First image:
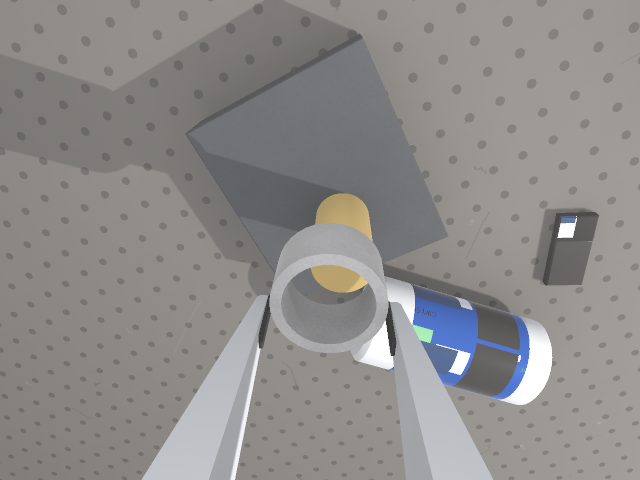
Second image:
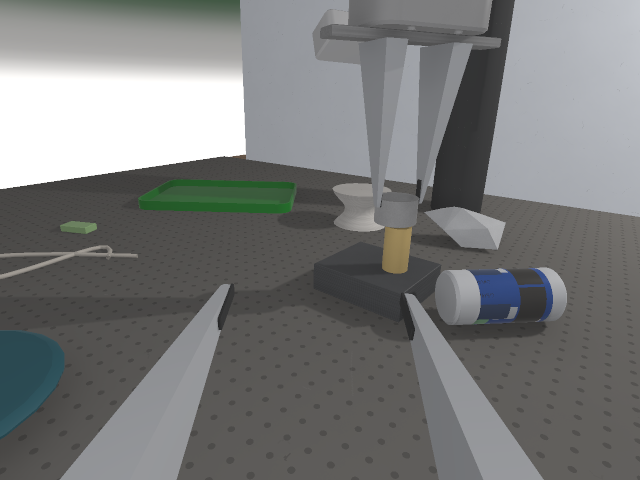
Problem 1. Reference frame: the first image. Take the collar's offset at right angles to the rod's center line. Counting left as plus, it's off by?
4 mm
